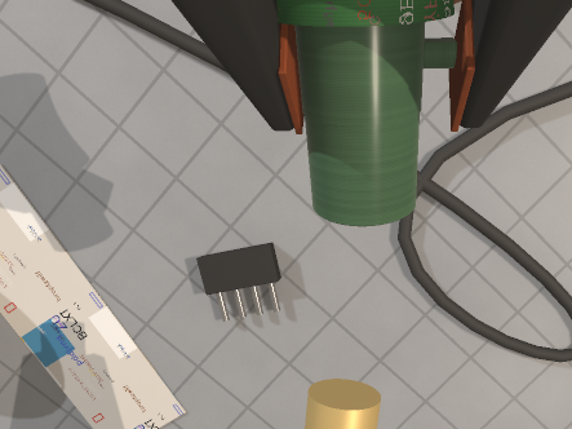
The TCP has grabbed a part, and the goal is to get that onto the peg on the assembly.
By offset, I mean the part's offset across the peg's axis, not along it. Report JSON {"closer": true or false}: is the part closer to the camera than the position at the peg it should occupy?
{"closer": false}
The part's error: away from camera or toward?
Away from the camera.
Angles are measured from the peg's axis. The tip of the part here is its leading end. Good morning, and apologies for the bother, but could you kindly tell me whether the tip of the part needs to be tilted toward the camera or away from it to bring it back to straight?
Toward
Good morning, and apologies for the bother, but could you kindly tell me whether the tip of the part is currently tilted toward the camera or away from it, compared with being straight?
Away
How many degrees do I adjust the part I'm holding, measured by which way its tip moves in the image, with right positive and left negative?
-7°
